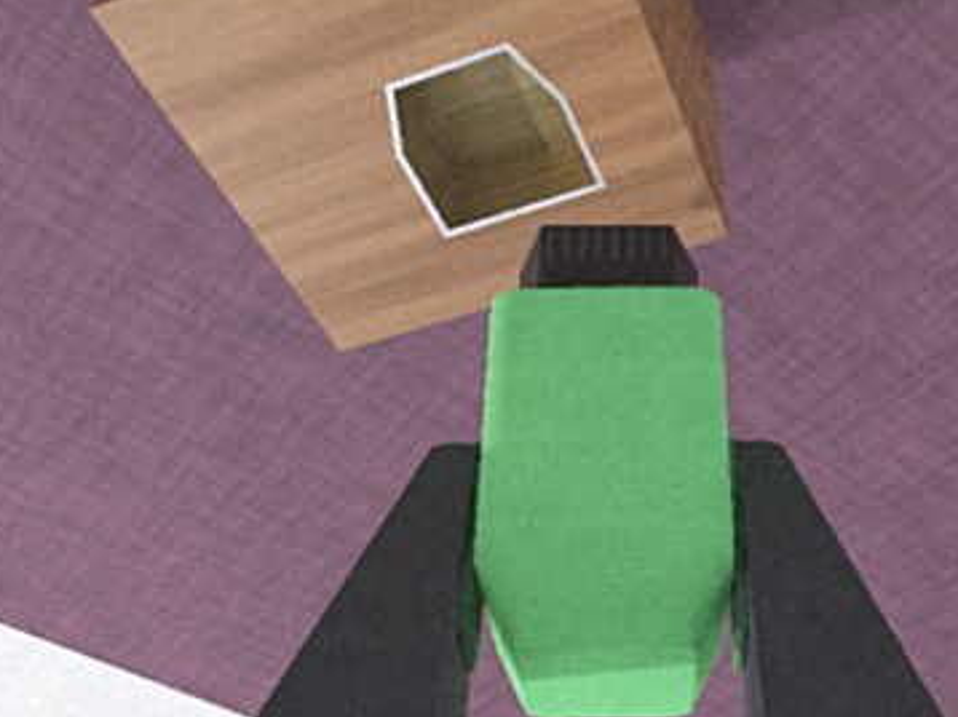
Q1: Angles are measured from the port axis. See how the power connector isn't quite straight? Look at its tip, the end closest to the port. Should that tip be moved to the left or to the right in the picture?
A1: Right
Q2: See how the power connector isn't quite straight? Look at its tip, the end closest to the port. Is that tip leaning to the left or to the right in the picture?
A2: Left
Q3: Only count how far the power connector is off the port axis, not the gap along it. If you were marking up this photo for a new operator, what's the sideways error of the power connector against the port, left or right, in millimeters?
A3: Right, 11.8 mm
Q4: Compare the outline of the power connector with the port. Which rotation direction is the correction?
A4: Counterclockwise
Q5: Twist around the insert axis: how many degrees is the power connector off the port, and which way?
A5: 20°, clockwise
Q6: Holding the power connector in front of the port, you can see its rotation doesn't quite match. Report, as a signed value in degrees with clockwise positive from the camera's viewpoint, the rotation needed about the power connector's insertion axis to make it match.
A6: -20 degrees
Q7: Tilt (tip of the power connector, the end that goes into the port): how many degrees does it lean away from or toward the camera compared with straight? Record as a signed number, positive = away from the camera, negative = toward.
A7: -12°
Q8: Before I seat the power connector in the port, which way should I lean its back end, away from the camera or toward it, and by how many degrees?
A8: Toward the camera, by 12 degrees.
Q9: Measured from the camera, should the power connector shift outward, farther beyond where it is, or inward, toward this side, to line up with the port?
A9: Inward
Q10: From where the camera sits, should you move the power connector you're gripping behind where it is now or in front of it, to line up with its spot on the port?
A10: In front
